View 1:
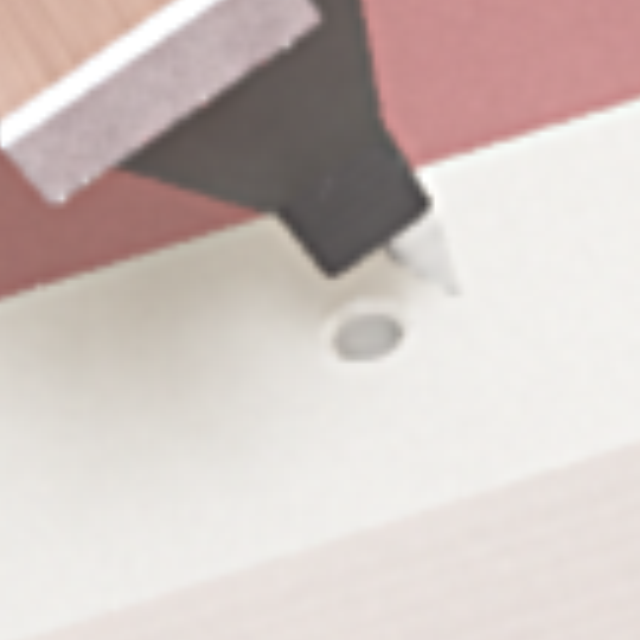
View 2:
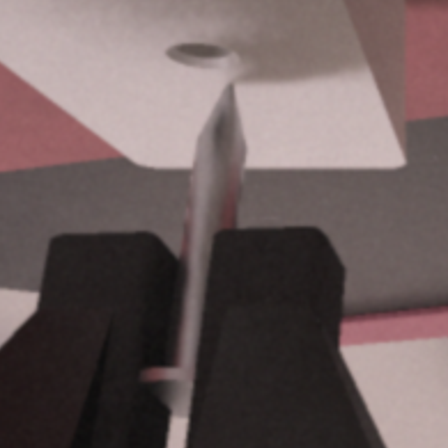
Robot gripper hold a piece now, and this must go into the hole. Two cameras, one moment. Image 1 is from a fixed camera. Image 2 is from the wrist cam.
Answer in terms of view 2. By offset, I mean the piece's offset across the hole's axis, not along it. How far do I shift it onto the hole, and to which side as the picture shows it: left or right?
2.2 mm to the left

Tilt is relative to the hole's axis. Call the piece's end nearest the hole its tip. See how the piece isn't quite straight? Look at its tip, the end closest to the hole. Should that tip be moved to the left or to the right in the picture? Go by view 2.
Left

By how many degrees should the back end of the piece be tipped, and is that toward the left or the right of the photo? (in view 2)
6°, toward the right.

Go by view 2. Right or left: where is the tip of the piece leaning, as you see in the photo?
right

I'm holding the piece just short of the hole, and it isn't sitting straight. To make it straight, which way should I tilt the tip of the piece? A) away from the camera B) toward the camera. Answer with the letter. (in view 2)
B

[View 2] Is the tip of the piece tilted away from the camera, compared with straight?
Yes

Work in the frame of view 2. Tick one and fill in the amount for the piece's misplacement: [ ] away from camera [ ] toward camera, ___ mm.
Away from camera, 6.1 mm
